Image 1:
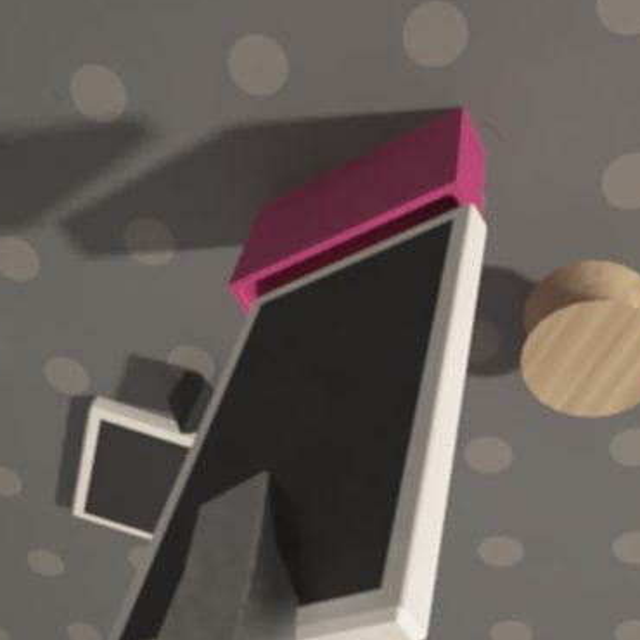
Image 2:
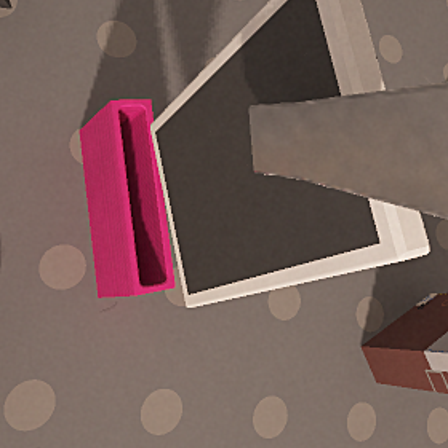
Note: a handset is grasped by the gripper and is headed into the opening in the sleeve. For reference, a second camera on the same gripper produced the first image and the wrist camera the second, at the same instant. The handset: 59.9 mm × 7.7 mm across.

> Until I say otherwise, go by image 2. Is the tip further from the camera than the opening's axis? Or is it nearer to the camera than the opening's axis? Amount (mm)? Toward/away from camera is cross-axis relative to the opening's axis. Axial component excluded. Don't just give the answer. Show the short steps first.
Image 2: tip at [177, 212], opening at [143, 193]
Image 1: tip at [363, 264], opening at [348, 258]
Let g be the gap along the axis, d the offset away from image 2's camera, and s the offset downward in image 2
s ≈ 10.1 mm
In image 2 it looks 7.0 mm out along the axis: 0.33 g + 0.94 d - 0.06 s = 7.0
In image 1 it looks 0.4 mm out along the axis: 0.51 g - 0.48 d - 0.72 s = 0.4
Solving: g = 17.0 mm, d = 2.1 mm
Answer: Further, 2.1 mm

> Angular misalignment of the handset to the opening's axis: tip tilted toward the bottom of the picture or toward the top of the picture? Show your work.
Tip at [177, 212]
50 mm back along its center line: [241, 174]
If it were straight, that would be at [247, 188]
The difference has a component of 15.6 px toward the top of the picture
At about 3.88 px/mm, that's 15.6 / 3.88 = 4.0 mm
Its rear end leans asin(4.0 / 50) = 5° that way, so its tip points toward the bottom of the picture
Answer: Down

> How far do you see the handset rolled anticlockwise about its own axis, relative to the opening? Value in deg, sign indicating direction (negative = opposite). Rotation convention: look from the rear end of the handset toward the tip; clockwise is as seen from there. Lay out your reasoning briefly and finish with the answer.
Across its tip, its midline runs from [160, 127] to [196, 302]
Matched to the opening, that would run from [163, 127] to [192, 302]
So it's rolled about 2° anticlockwise
Answer: +2

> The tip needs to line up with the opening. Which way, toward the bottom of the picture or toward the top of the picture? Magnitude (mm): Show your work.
Tip at [177, 212], opening at [143, 193]
Gap along the axis ≈ 17.0 mm
Pushed straight in, it lands at [159, 218]
Its miss has a component of 29.5 px toward the bottom of the picture
Scale that way ≈ 2.93 px/mm
Offset = 29.5 / 2.93 = 10.1 mm
Answer: Up, 10.1 mm

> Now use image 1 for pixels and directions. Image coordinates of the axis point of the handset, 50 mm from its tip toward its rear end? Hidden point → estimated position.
[320, 404]

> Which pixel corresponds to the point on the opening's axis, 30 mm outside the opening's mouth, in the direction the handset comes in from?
[331, 324]

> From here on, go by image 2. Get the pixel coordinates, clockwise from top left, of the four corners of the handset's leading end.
[152, 128], [168, 126], [203, 300], [188, 304]

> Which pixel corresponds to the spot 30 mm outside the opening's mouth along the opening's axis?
[174, 178]

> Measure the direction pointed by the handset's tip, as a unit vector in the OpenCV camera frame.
[-0.52, 0.30, 0.80]

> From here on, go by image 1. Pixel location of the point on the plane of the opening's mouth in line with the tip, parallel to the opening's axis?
[371, 229]
